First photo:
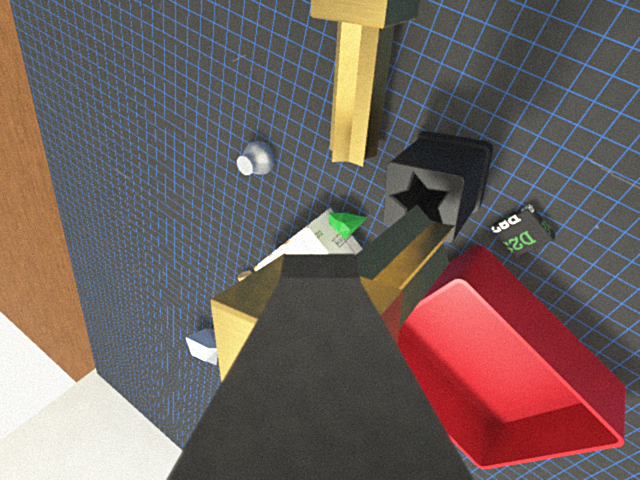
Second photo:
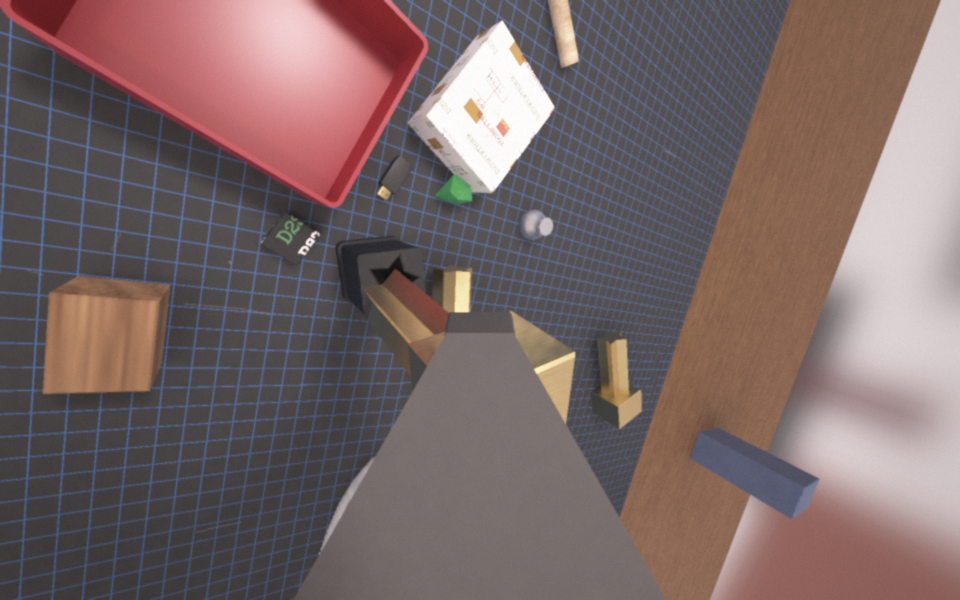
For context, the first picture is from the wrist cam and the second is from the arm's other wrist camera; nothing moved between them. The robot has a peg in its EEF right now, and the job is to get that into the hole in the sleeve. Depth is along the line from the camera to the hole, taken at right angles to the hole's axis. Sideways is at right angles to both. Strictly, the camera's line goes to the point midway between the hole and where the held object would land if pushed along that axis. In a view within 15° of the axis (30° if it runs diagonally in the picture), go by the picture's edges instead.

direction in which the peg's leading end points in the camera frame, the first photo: [0.54, -0.36, 0.76]
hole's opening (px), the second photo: (394, 282)
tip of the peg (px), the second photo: (389, 298)

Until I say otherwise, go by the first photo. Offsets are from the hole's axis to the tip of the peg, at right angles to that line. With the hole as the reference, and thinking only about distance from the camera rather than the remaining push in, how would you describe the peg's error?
Closer to the camera than the target

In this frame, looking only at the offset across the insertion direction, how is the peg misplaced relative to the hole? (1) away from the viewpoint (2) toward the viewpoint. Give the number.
2
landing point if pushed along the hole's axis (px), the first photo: (445, 210)
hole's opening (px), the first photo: (419, 203)
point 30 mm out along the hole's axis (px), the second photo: (413, 293)

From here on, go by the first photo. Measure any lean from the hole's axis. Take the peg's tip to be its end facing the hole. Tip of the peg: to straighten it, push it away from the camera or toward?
Toward

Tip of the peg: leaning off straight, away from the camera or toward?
Away
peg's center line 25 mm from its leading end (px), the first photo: (403, 259)

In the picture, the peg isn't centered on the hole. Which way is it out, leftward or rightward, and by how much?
Rightward, 12.5 mm

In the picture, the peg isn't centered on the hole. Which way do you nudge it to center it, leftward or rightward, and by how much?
Leftward, 12.5 mm
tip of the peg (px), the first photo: (424, 237)
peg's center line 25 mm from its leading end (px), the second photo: (407, 316)
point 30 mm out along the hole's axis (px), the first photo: (397, 228)
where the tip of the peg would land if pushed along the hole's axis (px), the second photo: (372, 285)
